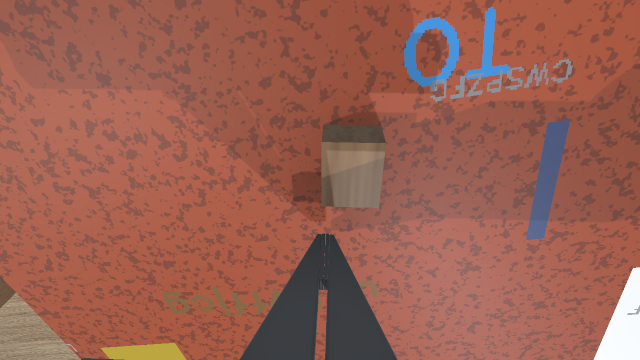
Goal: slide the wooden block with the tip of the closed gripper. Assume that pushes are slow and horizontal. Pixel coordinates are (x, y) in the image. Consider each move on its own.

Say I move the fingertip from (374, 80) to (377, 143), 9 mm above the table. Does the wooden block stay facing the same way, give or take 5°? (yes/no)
no

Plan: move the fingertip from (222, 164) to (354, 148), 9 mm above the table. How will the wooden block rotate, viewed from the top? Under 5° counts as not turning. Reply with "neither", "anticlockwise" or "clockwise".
clockwise

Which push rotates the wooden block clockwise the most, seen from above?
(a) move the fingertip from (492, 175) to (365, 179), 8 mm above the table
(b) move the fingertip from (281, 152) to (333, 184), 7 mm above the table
(a)

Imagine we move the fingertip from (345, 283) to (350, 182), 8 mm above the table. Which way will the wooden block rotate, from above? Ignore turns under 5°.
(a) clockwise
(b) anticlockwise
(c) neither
c

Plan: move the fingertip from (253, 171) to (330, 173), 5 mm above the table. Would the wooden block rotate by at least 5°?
Yes
